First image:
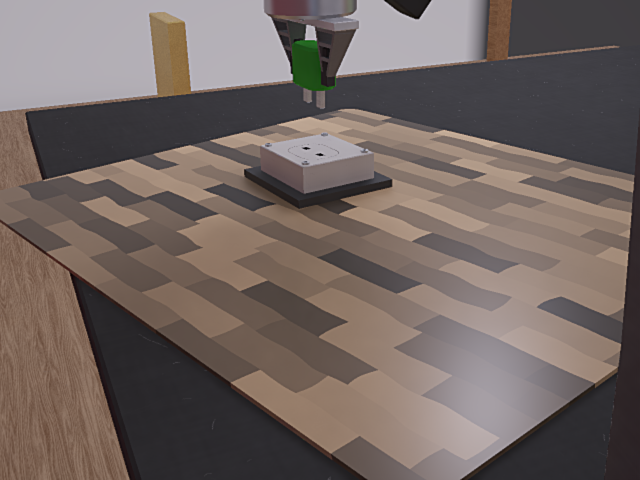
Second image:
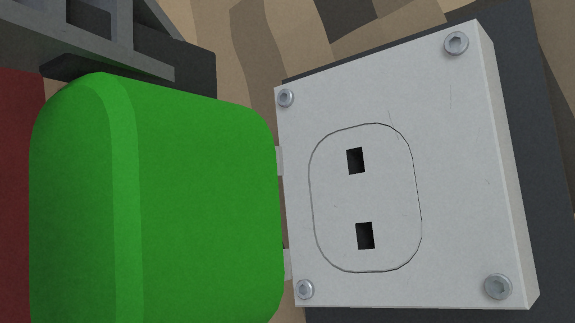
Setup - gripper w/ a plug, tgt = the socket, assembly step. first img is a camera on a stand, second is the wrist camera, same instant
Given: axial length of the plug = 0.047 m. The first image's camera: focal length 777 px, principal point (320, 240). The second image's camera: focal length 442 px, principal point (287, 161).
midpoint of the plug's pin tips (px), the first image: (314, 104)
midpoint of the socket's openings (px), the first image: (313, 151)
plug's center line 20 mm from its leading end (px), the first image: (313, 79)
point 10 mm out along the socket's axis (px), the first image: (312, 139)
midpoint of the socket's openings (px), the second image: (360, 197)
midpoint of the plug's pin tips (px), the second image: (280, 212)
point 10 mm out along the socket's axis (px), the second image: (343, 197)
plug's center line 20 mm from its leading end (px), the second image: (215, 216)
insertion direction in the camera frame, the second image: [0.58, 0.08, 0.81]
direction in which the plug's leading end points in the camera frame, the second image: [0.58, 0.05, 0.82]
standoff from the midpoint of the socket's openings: 39 mm
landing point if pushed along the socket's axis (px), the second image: (361, 210)
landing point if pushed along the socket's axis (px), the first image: (315, 152)
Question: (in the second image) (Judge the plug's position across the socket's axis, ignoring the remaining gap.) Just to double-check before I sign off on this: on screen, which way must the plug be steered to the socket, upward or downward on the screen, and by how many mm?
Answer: Upward, 4 mm
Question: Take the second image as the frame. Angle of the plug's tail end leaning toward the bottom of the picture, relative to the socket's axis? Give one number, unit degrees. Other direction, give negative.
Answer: 1
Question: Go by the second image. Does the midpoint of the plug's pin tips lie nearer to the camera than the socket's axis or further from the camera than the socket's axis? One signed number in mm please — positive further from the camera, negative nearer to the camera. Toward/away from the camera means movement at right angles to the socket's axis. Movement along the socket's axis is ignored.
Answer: -1
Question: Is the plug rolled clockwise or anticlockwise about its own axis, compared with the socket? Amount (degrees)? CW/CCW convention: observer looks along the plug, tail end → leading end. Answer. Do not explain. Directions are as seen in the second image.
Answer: 3° clockwise
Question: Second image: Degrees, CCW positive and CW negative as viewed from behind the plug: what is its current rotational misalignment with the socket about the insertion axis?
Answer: -3°
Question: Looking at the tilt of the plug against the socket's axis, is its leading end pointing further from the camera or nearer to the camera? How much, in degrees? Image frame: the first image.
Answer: 1° further
